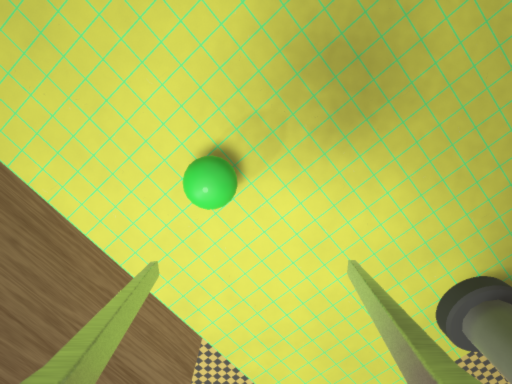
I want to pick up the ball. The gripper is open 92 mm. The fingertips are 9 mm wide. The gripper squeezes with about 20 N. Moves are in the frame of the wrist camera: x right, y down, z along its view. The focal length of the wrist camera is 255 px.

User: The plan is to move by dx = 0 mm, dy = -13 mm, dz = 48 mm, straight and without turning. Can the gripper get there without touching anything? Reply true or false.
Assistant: true
